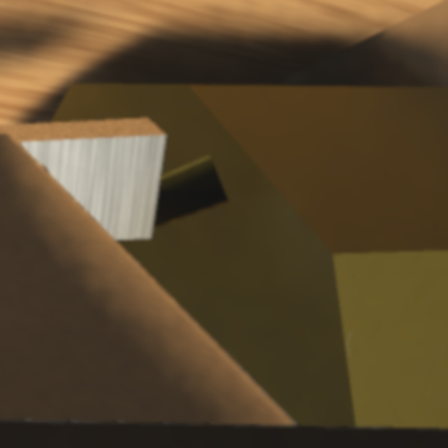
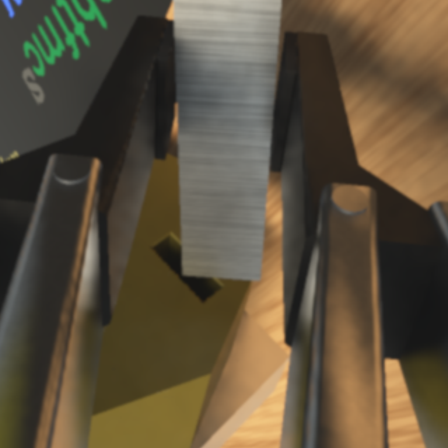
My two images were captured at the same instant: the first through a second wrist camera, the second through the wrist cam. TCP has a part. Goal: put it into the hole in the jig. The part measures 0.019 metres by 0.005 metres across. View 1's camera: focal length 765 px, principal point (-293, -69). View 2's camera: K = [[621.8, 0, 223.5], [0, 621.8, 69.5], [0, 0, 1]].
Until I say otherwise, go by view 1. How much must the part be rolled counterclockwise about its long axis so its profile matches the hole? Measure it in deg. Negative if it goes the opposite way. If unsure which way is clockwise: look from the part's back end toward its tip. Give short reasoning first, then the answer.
Across its tip, its midline runs from (143, 227) to (158, 126)
Matched to the hole, that would run from (124, 193) to (180, 161)
So it's rolled about 40° counterclockwise
Answer: -40
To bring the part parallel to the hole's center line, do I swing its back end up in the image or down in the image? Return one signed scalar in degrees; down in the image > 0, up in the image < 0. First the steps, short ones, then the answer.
Tip at (150, 178)
10 mm back along its center line: (89, 181)
If it were straight, that would be at (94, 178)
The difference has a component of 2.3 px down in the image
At about 6.62 px/mm, that's 2.3 / 6.62 = 0.3 mm
Its back end leans asin(0.3 / 10) = 2° that way, so its tip points up in the image
Answer: -2
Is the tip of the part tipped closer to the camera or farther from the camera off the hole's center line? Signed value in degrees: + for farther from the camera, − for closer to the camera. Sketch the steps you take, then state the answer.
If it were straight, the part would be seen about 52° from end-on
It's seen about 61° from end-on
Its back end leans 61 - 52 = 9° farther from the camera, so its tip points closer to the camera
Answer: -9
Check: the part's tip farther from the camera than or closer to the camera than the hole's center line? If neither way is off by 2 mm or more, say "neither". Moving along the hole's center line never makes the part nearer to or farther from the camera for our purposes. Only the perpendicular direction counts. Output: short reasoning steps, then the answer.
View 1: tip at (150, 178), hole at (175, 195)
View 2: tip at (222, 270), hole at (186, 265)
Let g be the gap along the axis, d the offset away from view 1's camera, and s the offset downward in view 1
s ≈ -2.8 mm
In view 1 it looks 3.0 mm out along the axis: 0.77 g + 0.64 d + 0.01 s = 3.0
In view 2 it looks 8.9 mm across the axis (right is positive): -0.59 d - 0.81 s = 8.9
Solving: g = 13.3 mm, d = -11.2 mm
Answer: closer
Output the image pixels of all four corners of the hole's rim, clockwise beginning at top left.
(132, 191), (208, 158), (225, 200), (145, 228)
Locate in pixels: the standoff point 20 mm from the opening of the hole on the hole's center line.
(73, 196)
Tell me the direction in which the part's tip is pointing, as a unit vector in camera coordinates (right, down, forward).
[1.00, -0.05, 0.01]
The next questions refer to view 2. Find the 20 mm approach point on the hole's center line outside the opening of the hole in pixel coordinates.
(193, 223)
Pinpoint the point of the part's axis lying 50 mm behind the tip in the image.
(225, 109)
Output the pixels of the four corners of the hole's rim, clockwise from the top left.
(151, 246), (170, 233), (221, 285), (203, 301)
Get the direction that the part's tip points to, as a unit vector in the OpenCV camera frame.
[-0.02, 0.83, 0.56]
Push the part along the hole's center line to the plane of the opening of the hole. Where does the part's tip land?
(215, 297)
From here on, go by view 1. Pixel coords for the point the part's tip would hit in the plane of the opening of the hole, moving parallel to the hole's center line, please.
(222, 177)
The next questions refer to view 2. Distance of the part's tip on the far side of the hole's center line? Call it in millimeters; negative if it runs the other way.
-7.0
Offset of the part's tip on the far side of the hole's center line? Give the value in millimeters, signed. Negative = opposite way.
-7.0
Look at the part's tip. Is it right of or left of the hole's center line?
right
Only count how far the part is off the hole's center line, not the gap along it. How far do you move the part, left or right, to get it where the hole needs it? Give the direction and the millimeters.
9.3 mm left
